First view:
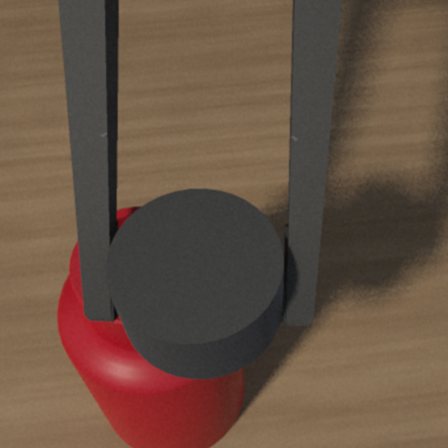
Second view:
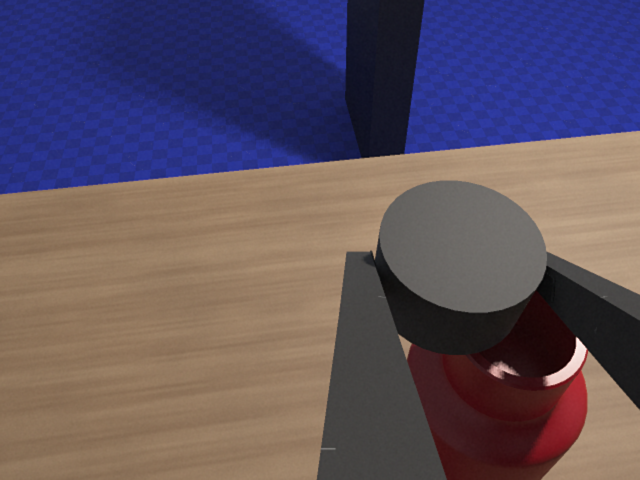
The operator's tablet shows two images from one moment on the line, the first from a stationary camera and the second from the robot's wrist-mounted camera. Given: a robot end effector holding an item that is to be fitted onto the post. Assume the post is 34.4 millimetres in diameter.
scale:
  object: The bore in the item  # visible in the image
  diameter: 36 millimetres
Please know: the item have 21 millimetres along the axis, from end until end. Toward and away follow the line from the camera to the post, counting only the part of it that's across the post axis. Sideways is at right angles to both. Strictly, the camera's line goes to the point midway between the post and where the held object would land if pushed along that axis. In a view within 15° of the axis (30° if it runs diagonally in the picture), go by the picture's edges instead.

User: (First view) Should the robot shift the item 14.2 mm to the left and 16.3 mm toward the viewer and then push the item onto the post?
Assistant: No. That move goes the wrong way. Swing the item's top 3° toward the viewer, pivoting on its bottom. Move the item 14.2 mm to the left and 16.3 mm away from the viewer. Then slide it straight on.
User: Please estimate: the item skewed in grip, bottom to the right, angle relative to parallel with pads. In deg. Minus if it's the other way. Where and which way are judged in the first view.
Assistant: 2
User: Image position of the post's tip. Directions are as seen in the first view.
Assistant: (135, 262)
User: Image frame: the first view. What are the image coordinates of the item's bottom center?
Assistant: (202, 303)
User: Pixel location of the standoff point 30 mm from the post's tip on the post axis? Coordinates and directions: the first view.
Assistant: (116, 201)
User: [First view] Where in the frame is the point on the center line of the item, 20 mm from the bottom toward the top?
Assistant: (194, 264)
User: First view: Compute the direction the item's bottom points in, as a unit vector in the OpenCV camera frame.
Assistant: [0.04, 0.50, 0.87]
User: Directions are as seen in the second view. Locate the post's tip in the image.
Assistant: (520, 327)
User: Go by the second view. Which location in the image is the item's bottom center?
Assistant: (445, 287)
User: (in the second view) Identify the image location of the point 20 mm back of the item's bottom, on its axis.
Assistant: (461, 243)
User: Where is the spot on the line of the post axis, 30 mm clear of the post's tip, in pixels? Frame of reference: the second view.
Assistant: (556, 255)
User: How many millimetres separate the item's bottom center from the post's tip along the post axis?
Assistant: 1.2 mm
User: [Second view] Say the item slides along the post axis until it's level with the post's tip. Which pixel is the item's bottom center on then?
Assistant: (444, 290)
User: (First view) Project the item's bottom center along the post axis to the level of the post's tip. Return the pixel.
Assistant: (203, 305)
